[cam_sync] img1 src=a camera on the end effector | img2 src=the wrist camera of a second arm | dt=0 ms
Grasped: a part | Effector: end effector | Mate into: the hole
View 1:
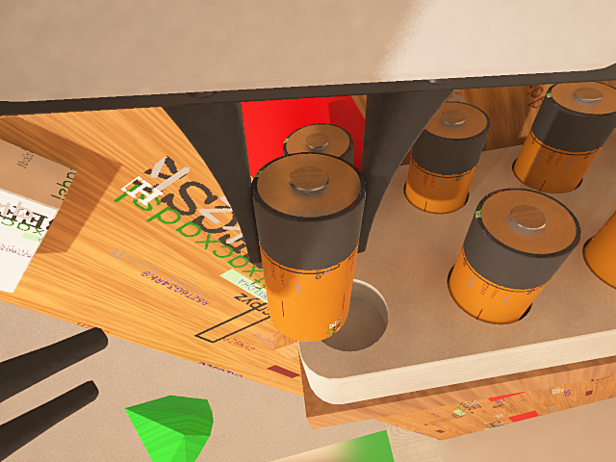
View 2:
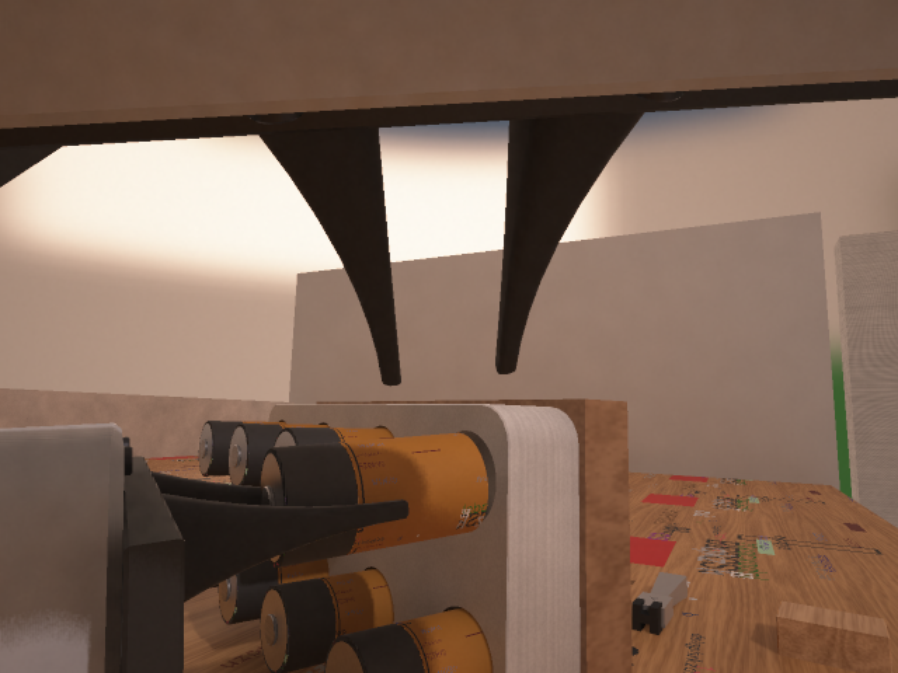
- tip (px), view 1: (308, 305)
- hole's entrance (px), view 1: (348, 312)
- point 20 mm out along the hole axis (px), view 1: (347, 282)
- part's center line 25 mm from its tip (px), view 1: (308, 255)
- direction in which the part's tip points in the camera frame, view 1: [0.00, 0.71, 0.71]
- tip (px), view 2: (462, 481)
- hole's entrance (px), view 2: (465, 477)
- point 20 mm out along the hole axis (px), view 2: (408, 481)
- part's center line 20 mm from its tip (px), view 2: (394, 490)
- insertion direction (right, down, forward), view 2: [0.80, 0.11, 0.59]
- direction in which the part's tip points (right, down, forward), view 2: [0.86, 0.02, 0.50]
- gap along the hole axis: 11.5 mm
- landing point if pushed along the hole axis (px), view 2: (494, 479)
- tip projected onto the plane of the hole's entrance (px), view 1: (312, 321)
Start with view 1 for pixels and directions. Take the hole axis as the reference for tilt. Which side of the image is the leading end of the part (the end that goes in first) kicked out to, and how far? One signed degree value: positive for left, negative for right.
6°
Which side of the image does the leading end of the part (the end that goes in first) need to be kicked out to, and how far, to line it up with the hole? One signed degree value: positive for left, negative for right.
-6°
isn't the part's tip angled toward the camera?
yes
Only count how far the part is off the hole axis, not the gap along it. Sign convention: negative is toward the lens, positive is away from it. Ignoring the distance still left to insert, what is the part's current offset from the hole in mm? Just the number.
-1.7
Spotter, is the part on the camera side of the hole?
Yes
